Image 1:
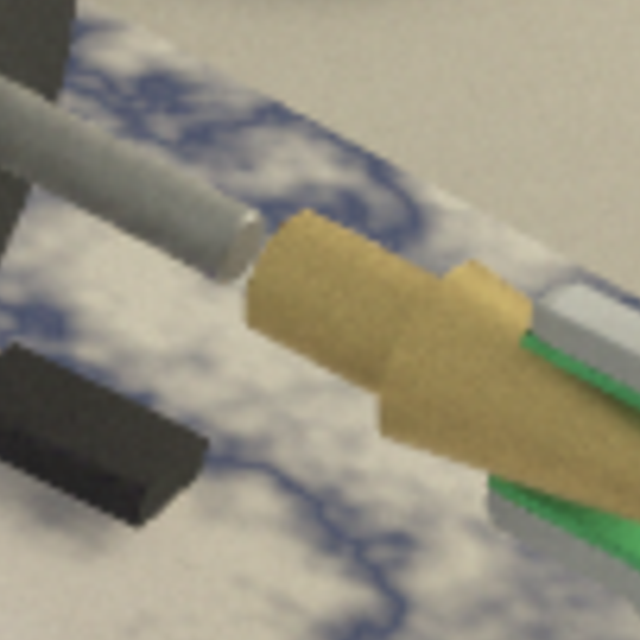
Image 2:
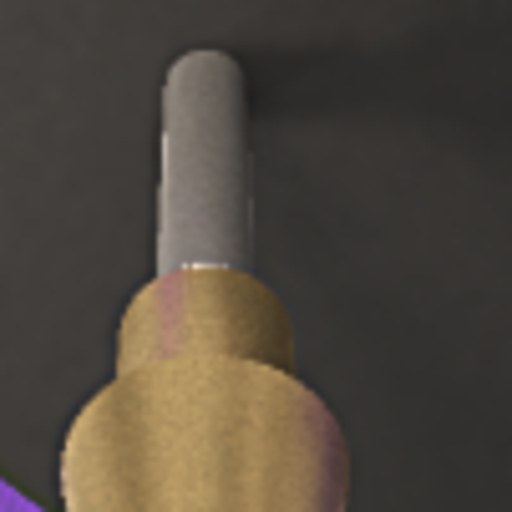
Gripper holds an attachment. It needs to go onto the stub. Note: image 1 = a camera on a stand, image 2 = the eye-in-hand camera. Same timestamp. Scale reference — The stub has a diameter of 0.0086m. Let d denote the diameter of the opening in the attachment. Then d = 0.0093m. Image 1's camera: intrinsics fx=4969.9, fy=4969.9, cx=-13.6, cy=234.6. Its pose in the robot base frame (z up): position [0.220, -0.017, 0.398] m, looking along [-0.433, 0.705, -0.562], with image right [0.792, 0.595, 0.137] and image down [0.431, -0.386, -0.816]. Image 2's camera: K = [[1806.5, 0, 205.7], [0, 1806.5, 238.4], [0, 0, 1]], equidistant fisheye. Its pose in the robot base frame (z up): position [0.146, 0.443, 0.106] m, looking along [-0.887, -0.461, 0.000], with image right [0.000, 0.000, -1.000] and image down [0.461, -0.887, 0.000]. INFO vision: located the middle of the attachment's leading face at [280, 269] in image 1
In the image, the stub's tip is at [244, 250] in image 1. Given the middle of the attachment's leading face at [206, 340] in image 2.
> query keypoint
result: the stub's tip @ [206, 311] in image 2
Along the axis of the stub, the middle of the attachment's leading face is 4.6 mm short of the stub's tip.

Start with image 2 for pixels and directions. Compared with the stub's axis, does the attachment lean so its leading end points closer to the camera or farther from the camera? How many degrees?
0 degrees
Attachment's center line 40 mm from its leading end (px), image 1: [602, 440]
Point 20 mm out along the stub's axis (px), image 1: [401, 333]
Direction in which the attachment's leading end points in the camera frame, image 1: [-0.79, -0.43, 0.43]
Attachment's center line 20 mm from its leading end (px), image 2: [206, 482]
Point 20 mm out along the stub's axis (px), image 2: [206, 446]
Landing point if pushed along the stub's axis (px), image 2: [206, 311]
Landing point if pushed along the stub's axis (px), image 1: [244, 250]
